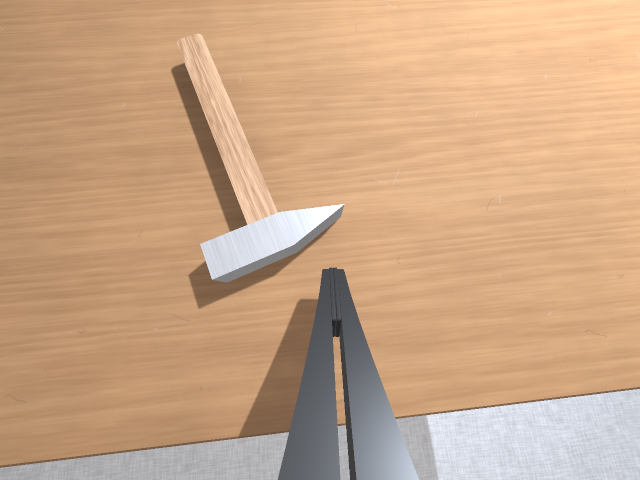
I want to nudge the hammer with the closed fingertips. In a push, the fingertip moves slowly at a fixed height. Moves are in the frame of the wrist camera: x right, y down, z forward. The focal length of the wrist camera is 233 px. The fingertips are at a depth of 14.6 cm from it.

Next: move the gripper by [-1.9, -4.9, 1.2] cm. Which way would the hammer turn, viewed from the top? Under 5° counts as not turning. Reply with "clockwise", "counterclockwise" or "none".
counterclockwise

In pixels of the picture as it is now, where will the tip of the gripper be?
[303, 200]

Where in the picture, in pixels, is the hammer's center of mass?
[262, 227]
